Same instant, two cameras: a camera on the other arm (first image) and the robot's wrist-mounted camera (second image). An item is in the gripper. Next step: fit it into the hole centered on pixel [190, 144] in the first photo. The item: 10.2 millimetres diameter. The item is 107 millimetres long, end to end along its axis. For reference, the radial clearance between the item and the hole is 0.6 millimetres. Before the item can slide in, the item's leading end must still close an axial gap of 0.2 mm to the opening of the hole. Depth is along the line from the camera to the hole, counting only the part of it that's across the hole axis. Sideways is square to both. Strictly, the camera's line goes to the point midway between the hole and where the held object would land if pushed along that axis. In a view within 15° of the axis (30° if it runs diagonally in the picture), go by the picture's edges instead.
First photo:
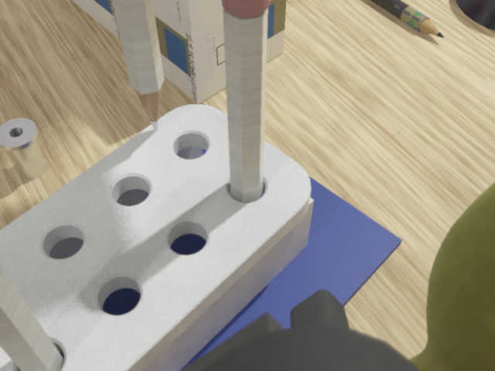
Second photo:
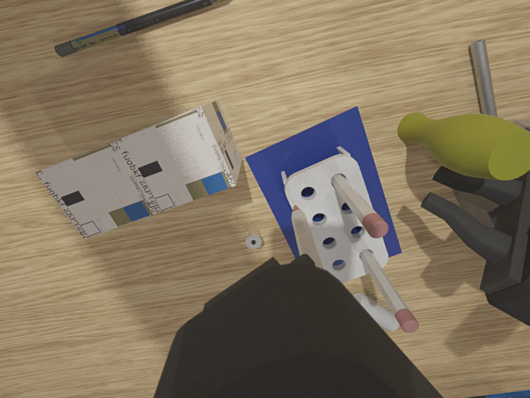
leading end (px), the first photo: [155, 129]
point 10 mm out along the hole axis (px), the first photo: [187, 122]
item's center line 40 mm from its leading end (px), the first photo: [137, 27]
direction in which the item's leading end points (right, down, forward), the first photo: [-0.01, 0.61, 0.79]
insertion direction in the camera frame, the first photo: [0.00, 0.61, 0.79]
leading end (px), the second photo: [294, 204]
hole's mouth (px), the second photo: [308, 194]
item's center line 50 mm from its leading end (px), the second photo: [304, 237]
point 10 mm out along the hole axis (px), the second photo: [310, 199]
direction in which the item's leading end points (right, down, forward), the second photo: [-0.02, -0.39, 0.92]
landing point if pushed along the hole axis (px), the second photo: [294, 204]
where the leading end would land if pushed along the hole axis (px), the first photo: [155, 129]

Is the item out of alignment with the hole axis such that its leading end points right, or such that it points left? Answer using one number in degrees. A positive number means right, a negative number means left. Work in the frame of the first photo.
0

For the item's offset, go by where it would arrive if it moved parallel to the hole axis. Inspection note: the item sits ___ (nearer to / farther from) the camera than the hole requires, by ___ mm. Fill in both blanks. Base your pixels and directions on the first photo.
Farther from, 8.5 mm

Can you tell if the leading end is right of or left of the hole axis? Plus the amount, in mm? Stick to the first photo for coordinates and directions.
left, 10.2 mm

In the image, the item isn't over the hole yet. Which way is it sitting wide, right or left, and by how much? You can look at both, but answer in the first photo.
Left, 10.2 mm
